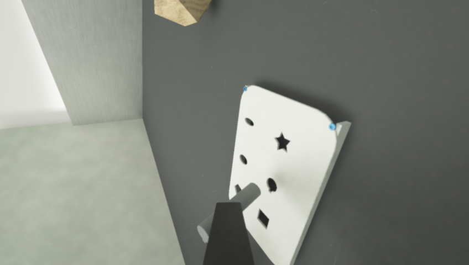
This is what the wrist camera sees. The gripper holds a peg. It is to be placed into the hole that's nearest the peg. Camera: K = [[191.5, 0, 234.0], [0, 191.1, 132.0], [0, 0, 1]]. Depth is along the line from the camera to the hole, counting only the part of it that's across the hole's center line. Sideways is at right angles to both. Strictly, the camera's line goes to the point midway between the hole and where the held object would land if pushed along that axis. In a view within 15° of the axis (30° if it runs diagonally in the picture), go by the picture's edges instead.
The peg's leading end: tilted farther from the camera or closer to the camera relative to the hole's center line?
farther
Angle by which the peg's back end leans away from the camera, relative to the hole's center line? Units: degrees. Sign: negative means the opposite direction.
-3.6
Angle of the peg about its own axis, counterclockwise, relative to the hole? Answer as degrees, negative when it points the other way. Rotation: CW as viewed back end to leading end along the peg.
0.6
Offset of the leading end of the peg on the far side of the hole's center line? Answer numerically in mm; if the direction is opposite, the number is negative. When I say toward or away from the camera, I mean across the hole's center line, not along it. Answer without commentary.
-3
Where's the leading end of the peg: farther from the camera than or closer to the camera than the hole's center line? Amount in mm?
3 mm closer
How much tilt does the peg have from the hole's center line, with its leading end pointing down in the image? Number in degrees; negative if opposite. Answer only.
-15.1
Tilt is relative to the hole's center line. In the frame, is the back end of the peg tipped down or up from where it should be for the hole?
down
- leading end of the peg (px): (254, 189)
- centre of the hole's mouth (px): (271, 185)
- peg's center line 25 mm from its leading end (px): (232, 209)
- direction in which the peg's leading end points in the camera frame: [0.68, -0.35, 0.64]
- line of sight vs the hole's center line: 52.1°
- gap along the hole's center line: 19 mm
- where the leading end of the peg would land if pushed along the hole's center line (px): (272, 182)
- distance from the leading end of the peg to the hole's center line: 3 mm
